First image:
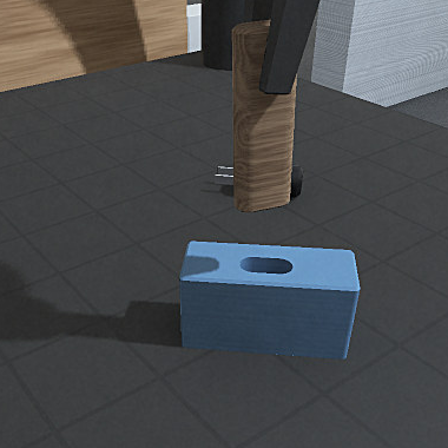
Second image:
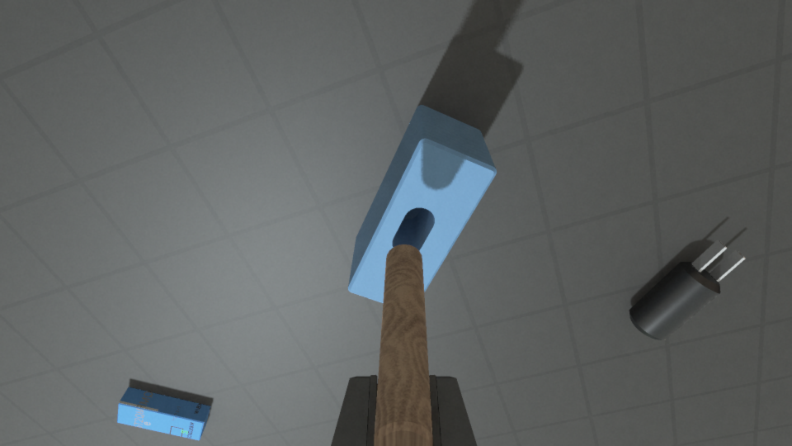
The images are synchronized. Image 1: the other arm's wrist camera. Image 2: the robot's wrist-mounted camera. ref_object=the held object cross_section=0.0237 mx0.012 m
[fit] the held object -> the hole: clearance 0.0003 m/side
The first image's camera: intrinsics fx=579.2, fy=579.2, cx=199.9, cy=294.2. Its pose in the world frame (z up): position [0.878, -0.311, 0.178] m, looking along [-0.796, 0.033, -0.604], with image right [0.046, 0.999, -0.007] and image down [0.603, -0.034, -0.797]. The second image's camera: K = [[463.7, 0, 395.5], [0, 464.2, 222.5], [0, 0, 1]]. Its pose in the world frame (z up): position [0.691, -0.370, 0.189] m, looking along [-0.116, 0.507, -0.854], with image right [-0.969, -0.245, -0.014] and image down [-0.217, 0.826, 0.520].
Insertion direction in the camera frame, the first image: [0.01, 0.80, 0.60]
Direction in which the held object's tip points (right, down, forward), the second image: [0.02, -0.48, 0.88]
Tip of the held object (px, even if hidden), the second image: (404, 272)
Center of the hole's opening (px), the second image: (413, 232)
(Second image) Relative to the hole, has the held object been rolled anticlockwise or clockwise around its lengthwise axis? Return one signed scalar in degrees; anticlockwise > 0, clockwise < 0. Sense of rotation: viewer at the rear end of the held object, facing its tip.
23.5
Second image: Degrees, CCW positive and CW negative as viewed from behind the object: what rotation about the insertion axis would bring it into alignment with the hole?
-23.5°
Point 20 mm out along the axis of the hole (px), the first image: (268, 227)
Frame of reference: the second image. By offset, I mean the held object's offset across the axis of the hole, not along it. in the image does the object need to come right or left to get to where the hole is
right
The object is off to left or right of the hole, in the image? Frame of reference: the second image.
Left
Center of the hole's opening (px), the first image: (266, 265)
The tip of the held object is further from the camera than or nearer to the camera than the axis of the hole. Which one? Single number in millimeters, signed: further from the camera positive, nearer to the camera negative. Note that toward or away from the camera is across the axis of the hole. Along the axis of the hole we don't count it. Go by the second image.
-5.7
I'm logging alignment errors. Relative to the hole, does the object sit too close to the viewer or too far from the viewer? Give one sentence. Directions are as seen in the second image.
It sits too close to the viewer.
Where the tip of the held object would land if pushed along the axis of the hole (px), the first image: (257, 271)
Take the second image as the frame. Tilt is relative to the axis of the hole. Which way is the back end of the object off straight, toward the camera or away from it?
Toward the camera, by 2.4°.
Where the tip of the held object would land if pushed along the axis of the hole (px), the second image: (404, 220)
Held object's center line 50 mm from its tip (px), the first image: (264, 81)
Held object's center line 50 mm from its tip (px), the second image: (403, 390)
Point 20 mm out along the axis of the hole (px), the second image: (414, 261)
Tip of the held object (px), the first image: (262, 204)
